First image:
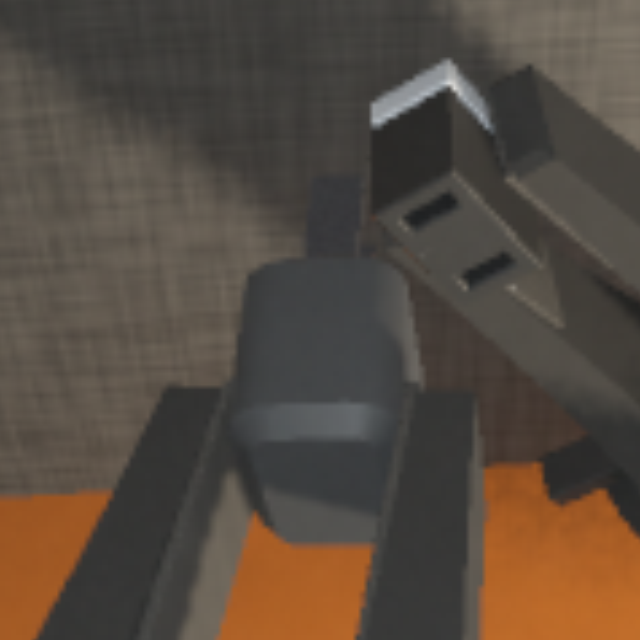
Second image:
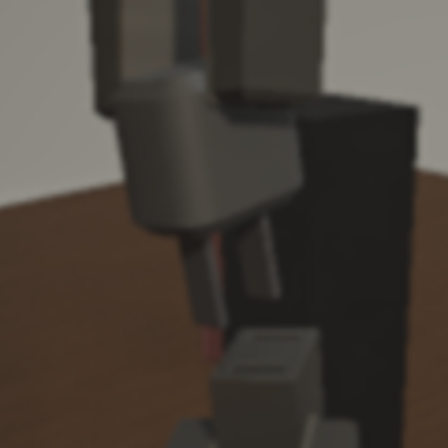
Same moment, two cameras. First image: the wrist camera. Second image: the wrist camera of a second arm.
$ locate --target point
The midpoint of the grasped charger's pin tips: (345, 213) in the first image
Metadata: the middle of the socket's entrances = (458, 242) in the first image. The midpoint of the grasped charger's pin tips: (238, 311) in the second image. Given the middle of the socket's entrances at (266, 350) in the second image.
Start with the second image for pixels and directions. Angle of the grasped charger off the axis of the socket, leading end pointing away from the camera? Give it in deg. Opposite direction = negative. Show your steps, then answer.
If it were straight, the grasped charger would be seen about 71° from end-on
It's seen about 70° from end-on
Its tail end leans 71 - 70 = 1° toward the camera, so its leading end points away from the camera
Answer: +1

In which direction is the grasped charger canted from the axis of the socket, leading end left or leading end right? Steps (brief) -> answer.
Leading end at (238, 311)
30 mm back along its center line: (207, 131)
If it were straight, that would be at (226, 128)
The difference has a component of 19.3 px left
At about 6.47 px/mm, that's 19.3 / 6.47 = 3.0 mm
Its tail end leans asin(3.0 / 30) = 6° that way, so its leading end points right
Answer: Right

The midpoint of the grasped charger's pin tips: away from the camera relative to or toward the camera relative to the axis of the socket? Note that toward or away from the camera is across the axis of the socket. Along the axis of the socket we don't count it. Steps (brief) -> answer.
The second image: leading end at (238, 311), socket at (266, 350)
The first image: leading end at (345, 213), socket at (458, 242)
Let g be the gap along the axis, d the offset away from the second image's camera, and s the offset to the right in the second image
s ≈ -3.9 mm
In the second image it looks 6.6 mm out along the axis: 0.93 g + 0.36 d = 6.6
In the first image it looks -4.5 mm out along the axis: 0.69 g - 0.5 d - 0.53 s = -4.5
Solving: g = 1.3 mm, d = 14.9 mm
Answer: Away

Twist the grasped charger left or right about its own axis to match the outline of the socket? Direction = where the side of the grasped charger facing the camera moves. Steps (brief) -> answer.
Across its leading end, its midline runs from (207, 328) to (266, 296)
Matched to the socket, that would run from (227, 328) to (247, 296)
So it's rolled about 30° left
Answer: Right

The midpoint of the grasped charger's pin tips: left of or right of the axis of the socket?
Left

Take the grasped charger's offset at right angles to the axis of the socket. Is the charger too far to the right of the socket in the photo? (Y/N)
N
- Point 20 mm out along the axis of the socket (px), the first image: (465, 360)
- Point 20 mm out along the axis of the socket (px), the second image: (257, 220)
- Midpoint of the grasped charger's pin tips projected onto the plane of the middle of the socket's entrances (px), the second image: (238, 319)
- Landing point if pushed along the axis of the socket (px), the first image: (345, 205)

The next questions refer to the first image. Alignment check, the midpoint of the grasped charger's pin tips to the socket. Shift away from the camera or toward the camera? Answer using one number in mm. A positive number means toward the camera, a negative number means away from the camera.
-6.7

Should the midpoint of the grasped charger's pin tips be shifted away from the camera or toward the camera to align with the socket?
Away
